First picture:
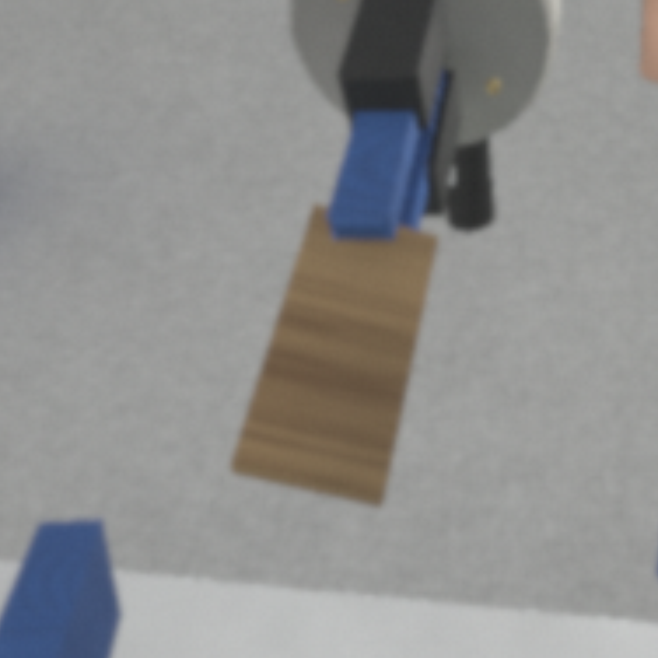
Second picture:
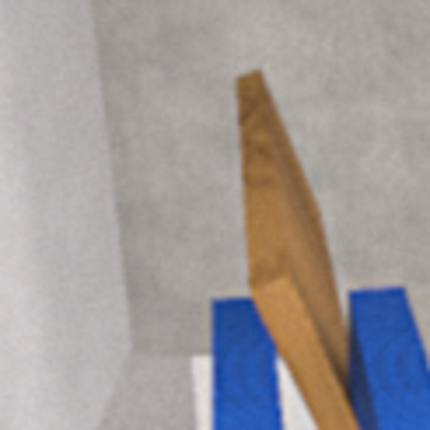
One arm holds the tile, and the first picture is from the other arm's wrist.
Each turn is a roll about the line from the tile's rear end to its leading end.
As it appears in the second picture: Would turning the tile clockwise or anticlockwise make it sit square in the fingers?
clockwise

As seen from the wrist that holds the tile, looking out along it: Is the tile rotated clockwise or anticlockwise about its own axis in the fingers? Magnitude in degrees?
anticlockwise, 20 deg

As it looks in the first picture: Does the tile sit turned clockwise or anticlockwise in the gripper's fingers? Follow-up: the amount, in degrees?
clockwise, 20 deg
